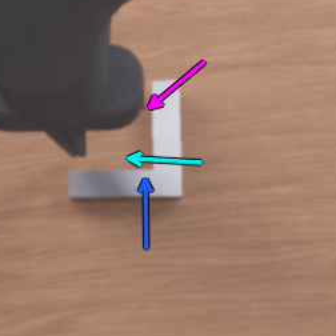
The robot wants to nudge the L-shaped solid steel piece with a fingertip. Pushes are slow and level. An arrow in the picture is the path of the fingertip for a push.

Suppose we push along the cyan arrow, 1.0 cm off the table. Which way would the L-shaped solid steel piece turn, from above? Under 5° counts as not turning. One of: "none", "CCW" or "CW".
none
